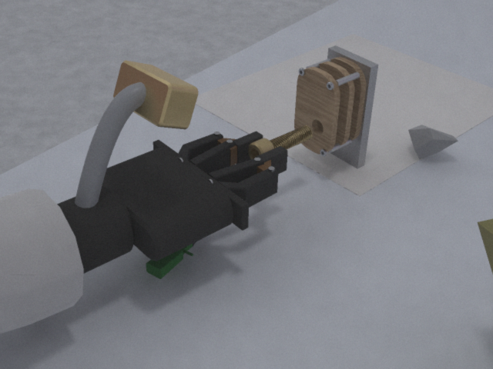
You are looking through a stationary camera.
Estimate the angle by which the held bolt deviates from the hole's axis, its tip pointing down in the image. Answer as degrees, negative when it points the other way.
0

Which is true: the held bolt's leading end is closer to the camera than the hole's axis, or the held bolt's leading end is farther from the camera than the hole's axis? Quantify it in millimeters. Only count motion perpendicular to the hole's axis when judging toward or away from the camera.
4.4 mm closer

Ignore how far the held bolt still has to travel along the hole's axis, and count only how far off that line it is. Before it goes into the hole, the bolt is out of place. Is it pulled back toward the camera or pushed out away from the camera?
Pulled back

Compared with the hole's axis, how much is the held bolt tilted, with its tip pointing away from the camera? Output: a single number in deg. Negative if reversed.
0
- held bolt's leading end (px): [307, 132]
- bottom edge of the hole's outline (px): [320, 134]
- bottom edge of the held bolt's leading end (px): [310, 138]
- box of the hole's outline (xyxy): [311, 119, 323, 134]
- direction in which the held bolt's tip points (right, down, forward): [0.76, -0.36, 0.54]
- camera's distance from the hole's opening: 57.0 cm
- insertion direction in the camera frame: [0.76, -0.36, 0.54]
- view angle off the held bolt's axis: 51 degrees
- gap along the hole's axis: 14.8 mm
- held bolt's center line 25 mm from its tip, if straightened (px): [284, 142]
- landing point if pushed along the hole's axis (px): [321, 126]
